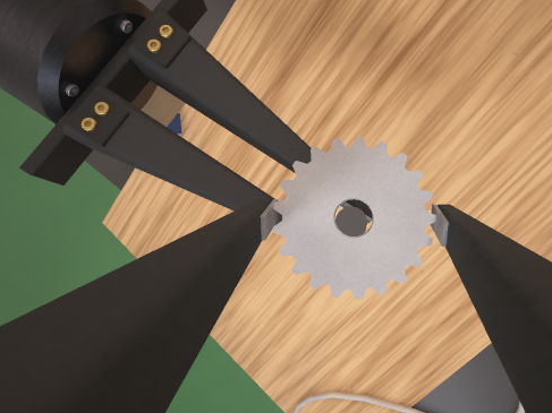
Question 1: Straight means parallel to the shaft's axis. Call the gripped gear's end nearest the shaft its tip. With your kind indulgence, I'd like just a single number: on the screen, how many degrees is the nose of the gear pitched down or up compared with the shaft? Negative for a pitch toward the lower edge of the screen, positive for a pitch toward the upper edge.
+12°

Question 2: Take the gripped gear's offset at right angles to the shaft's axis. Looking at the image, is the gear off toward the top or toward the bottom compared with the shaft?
It's off toward the bottom of the image.

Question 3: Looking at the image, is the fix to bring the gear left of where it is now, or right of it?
The fix is to bring it left.

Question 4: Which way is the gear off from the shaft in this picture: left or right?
right
